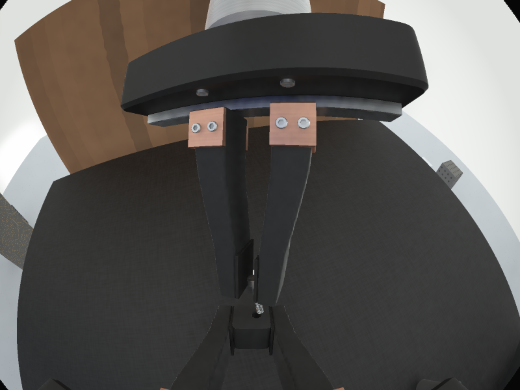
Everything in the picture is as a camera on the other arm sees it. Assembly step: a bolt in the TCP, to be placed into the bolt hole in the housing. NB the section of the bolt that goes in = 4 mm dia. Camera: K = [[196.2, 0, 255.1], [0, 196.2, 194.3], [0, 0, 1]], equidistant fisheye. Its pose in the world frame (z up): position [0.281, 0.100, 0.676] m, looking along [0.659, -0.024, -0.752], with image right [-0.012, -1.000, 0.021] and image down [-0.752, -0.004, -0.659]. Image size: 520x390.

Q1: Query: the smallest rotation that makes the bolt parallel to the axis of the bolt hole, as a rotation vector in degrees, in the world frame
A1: [7, -3, -6]
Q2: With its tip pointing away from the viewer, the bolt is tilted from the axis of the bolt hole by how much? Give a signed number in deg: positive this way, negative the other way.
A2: -3
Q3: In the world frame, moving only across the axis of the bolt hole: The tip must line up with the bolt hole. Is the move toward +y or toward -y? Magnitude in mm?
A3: 2.2 mm +y
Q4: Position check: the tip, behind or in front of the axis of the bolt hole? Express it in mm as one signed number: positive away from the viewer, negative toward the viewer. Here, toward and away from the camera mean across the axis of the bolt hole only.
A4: +0.5
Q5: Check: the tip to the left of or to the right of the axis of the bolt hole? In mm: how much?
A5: 2.2 mm right
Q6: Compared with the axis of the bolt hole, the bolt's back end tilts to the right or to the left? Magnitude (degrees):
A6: 10° left
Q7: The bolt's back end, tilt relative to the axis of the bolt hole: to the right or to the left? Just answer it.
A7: Left
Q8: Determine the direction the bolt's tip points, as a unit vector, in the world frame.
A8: [-0.66, -0.17, -0.73]
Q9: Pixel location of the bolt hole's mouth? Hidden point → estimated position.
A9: (256, 314)
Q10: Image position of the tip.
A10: (260, 311)
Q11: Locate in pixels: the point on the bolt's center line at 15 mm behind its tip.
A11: (256, 292)
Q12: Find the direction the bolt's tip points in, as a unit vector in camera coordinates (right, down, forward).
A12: [0.16, 0.98, 0.12]
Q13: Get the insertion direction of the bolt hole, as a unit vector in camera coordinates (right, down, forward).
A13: [-0.01, 0.99, 0.17]
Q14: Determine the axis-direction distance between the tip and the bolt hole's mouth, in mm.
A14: 2.0
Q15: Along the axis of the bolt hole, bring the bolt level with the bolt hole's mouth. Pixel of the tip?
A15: (260, 314)
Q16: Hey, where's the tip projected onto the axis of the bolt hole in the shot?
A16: (256, 312)
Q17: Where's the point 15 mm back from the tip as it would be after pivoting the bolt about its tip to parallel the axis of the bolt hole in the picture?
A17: (260, 293)
